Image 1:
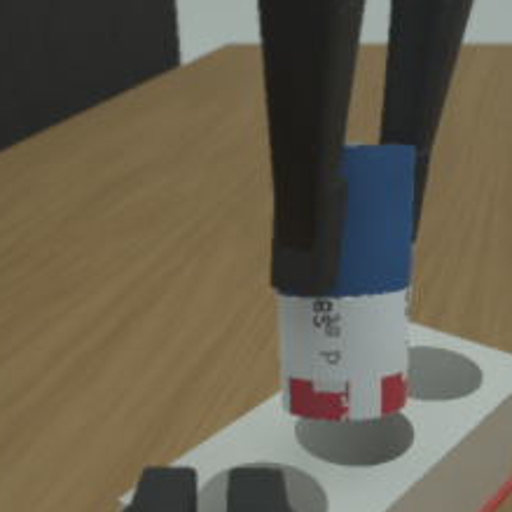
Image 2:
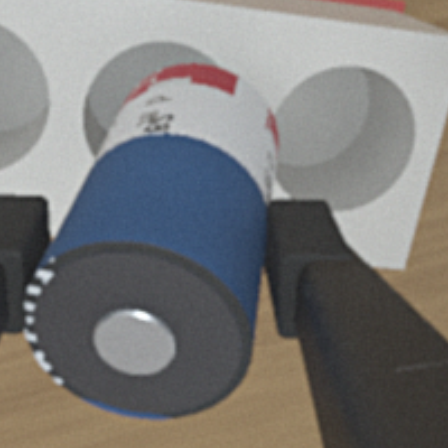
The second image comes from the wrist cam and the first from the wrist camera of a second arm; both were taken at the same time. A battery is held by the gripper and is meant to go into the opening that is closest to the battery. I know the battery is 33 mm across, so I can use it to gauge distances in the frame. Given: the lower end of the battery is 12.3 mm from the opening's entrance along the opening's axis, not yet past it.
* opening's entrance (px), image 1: (353, 430)
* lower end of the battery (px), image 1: (343, 404)
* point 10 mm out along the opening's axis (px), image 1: (356, 400)
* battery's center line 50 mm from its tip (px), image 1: (342, 202)
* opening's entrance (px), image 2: (161, 120)
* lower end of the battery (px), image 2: (197, 139)
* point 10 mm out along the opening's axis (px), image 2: (164, 133)
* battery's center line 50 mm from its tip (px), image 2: (150, 290)
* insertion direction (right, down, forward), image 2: [-0.09, -0.39, 0.92]
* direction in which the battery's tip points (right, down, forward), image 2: [0.16, -0.56, 0.82]
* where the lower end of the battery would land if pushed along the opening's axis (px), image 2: (191, 123)
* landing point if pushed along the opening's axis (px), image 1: (340, 441)
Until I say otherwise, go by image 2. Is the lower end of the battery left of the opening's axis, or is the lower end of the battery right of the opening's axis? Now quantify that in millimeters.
right, 6.2 mm
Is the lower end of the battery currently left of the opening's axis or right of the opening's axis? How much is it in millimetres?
right, 6.2 mm
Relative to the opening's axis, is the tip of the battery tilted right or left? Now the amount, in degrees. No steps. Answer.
right, 17 degrees
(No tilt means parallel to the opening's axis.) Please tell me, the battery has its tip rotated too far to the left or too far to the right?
Too far to the right.
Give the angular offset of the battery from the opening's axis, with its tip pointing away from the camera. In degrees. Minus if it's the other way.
-7
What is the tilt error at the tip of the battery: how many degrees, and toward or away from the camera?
7° toward the camera
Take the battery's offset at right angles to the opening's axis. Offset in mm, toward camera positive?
-2.7 mm
